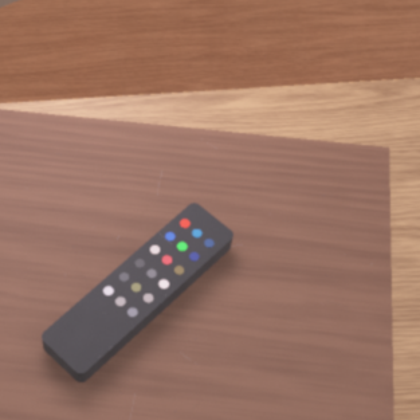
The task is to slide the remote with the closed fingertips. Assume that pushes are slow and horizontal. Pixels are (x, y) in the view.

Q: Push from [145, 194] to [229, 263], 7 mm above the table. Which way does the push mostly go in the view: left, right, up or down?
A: right

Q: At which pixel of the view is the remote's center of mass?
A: [139, 289]

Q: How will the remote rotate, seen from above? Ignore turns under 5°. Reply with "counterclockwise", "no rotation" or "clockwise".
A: clockwise
